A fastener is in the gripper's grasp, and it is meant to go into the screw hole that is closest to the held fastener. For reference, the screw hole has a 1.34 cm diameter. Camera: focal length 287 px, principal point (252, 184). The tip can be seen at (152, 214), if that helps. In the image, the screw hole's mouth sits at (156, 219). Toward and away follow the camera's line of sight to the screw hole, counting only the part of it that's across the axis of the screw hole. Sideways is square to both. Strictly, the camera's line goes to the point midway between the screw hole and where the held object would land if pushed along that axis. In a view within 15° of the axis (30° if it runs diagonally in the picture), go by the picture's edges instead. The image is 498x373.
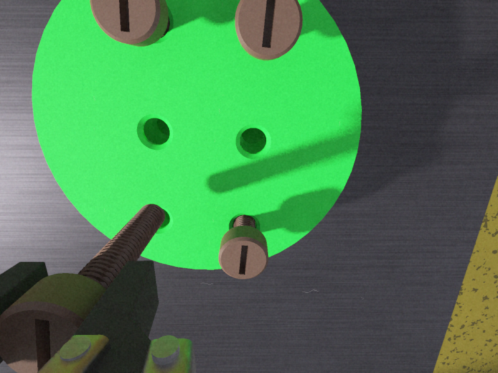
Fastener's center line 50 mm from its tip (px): (97, 282)
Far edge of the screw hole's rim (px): (150, 228)
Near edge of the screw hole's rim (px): (162, 210)
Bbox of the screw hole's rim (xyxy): [144, 208, 169, 230]
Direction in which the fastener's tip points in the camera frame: [0.00, -0.30, 0.95]
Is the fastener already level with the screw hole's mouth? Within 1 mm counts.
No
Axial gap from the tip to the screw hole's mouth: 18.7 mm
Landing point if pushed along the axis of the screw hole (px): (164, 198)
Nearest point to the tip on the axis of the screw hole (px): (145, 238)
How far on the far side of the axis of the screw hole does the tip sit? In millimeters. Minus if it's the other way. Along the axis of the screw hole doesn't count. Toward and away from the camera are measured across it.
-13.2
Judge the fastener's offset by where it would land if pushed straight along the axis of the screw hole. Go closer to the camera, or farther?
Farther.
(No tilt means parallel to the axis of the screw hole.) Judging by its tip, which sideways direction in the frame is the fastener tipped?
Right
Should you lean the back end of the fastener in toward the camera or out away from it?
away
